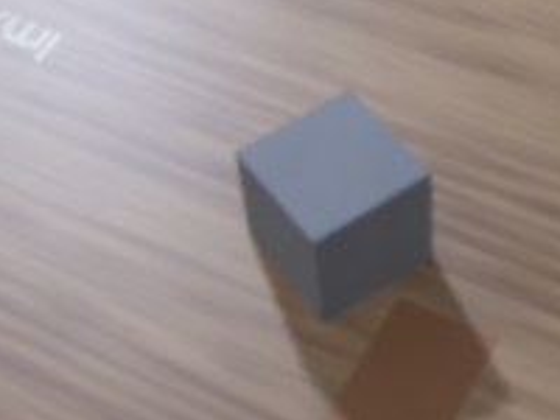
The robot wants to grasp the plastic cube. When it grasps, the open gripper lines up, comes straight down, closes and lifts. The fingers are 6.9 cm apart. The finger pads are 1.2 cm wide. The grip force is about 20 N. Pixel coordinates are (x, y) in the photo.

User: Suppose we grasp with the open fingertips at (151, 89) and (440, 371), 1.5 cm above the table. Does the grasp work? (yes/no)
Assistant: yes
